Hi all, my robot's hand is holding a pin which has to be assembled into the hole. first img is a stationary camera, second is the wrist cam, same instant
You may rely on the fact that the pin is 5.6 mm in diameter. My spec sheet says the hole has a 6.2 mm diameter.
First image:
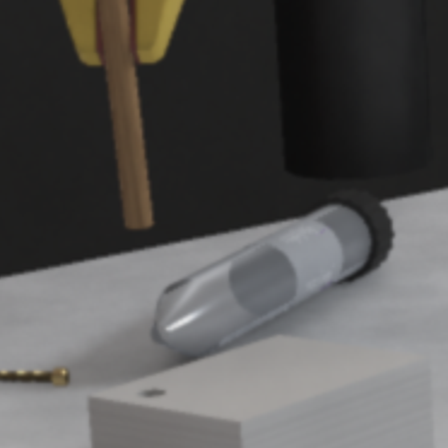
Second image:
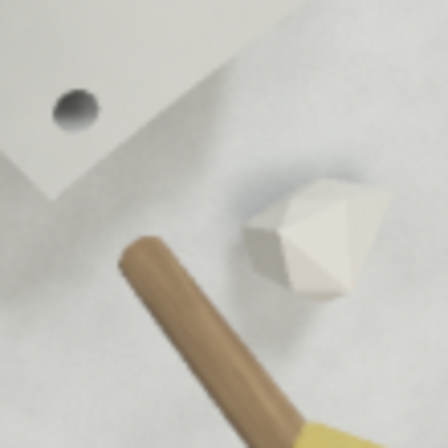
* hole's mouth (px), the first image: (151, 393)
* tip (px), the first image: (139, 224)
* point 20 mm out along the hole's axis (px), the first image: (144, 299)
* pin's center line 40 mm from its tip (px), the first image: (116, 37)
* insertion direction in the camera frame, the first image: [0.06, 0.96, 0.29]
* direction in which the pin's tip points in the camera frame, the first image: [0.09, 0.89, 0.45]
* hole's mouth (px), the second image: (76, 111)
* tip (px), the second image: (143, 258)
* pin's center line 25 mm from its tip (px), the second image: (263, 417)
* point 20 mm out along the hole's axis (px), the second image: (109, 184)
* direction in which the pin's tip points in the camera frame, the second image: [-0.58, -0.65, 0.49]
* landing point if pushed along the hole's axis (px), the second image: (74, 110)
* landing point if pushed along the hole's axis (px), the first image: (151, 392)

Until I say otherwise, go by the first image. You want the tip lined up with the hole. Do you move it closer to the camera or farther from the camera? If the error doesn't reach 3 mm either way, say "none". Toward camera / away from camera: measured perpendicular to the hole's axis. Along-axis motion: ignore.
none

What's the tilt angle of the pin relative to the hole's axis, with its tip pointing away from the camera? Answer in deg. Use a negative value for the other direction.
10

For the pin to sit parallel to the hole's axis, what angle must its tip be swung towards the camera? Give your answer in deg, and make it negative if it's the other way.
10
